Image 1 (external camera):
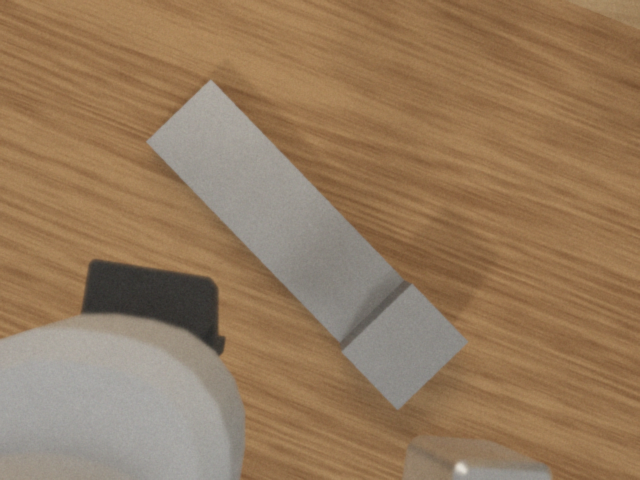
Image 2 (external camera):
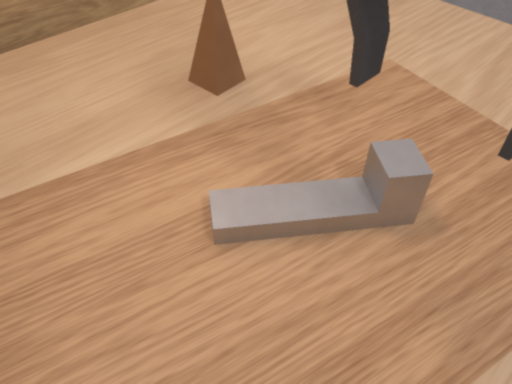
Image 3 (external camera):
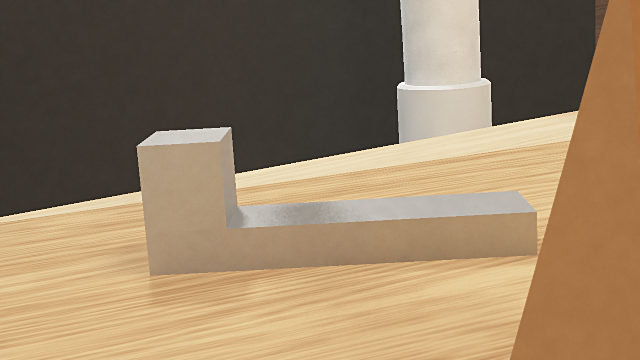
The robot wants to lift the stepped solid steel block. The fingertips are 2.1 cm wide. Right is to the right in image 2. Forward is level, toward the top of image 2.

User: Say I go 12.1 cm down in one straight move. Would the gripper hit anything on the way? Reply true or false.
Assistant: false
